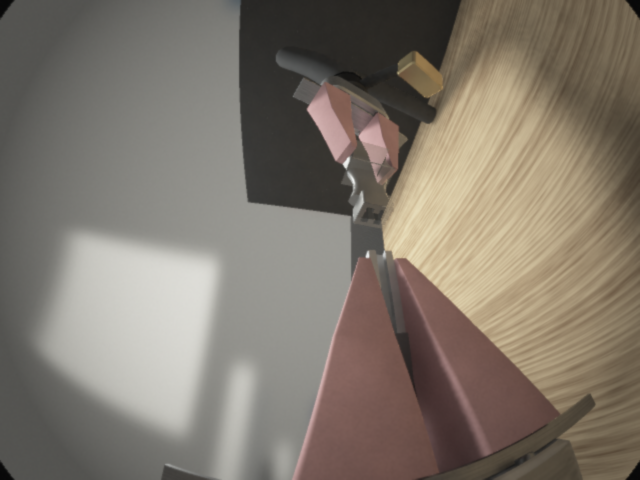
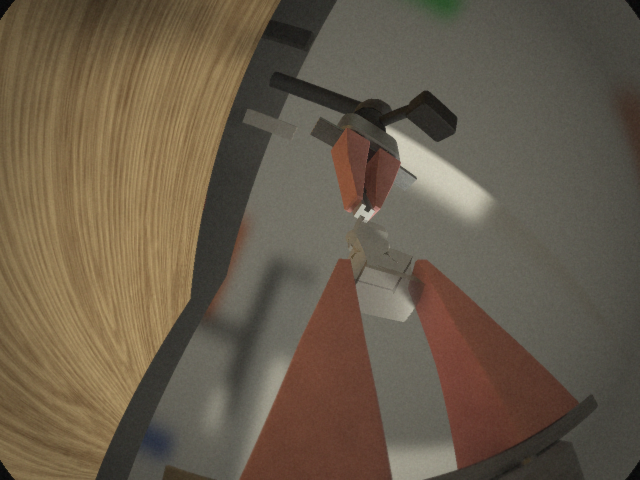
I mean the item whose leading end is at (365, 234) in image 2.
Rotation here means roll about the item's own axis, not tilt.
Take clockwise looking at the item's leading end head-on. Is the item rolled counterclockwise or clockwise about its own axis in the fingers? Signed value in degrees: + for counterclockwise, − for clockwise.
17
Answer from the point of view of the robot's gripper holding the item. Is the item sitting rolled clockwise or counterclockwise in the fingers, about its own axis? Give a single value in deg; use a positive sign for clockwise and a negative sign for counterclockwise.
17
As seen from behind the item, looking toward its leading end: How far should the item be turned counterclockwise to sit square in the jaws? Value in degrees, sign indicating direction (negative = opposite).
17
